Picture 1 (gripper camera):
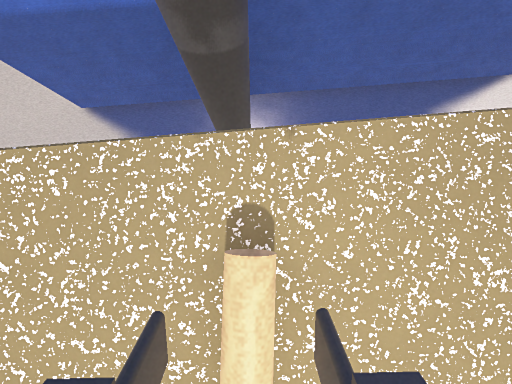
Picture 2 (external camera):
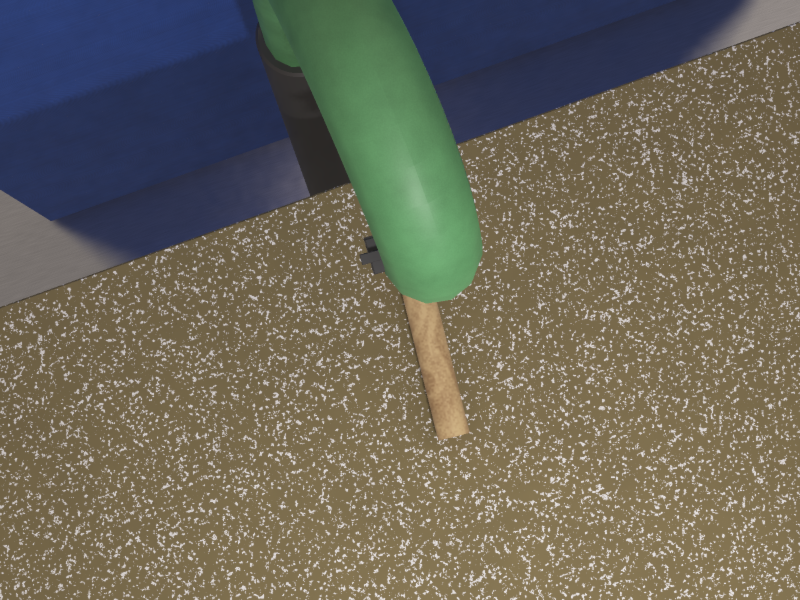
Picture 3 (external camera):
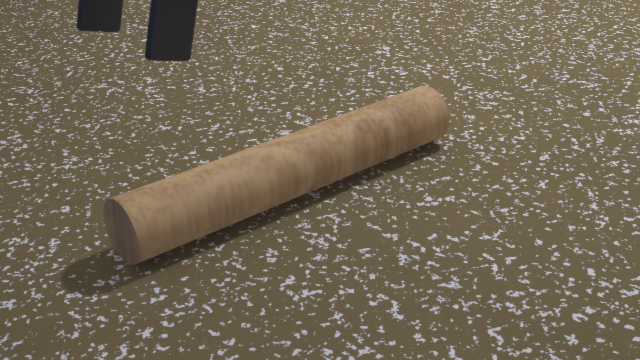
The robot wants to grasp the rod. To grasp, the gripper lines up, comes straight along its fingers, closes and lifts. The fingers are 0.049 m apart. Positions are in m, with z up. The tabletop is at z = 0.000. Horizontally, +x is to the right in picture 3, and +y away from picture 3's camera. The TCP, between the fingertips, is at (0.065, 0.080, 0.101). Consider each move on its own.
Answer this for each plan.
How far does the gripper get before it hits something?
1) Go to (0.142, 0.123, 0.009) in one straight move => About 0.099 m
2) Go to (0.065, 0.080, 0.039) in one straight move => All the way
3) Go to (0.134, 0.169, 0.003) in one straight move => About 0.109 m
